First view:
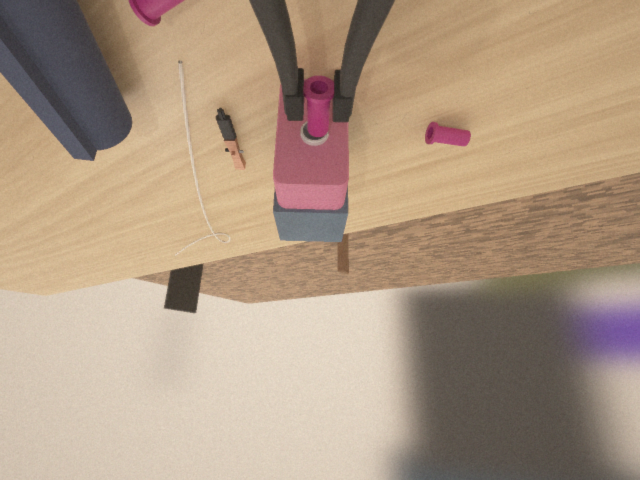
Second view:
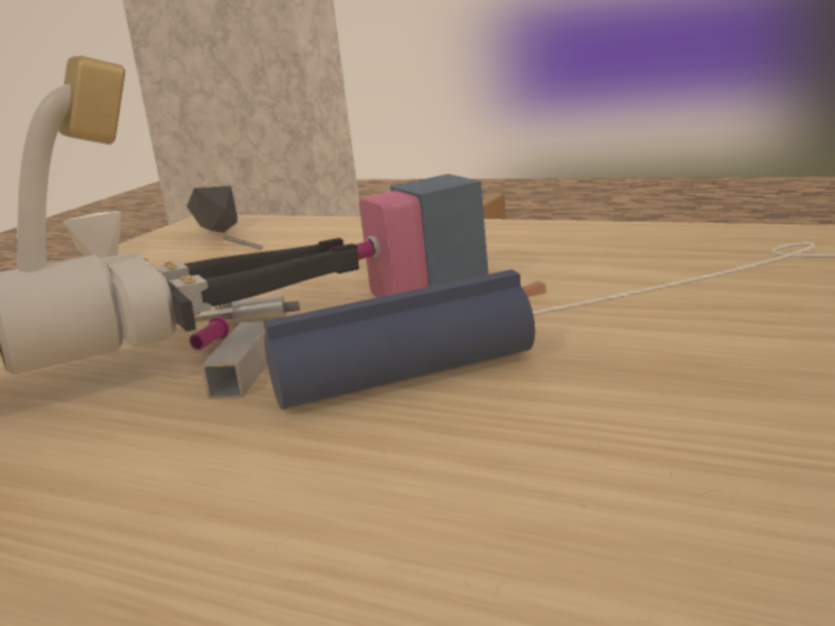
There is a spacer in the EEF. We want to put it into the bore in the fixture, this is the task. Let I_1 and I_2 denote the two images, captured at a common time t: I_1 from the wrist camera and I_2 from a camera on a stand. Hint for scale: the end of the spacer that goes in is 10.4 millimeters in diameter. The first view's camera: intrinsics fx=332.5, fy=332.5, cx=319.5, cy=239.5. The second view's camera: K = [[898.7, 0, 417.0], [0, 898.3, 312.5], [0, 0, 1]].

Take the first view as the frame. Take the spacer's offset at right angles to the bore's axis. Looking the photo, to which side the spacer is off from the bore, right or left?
Right
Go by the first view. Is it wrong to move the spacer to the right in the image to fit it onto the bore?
Yes
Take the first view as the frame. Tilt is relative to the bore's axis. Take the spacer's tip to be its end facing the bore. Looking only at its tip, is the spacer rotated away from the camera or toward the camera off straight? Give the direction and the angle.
Toward the camera, 2°
